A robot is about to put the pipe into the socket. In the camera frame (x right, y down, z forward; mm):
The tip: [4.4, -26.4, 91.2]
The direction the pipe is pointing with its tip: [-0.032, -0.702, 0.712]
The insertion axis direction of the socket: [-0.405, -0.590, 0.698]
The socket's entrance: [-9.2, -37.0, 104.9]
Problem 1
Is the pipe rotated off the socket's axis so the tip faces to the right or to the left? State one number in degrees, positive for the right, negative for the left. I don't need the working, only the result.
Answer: 22

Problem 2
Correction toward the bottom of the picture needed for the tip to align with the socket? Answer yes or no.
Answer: yes

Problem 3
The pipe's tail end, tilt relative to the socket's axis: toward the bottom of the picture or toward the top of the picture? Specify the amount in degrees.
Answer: down, 4 degrees

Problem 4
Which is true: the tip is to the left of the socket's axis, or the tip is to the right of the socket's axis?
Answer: right
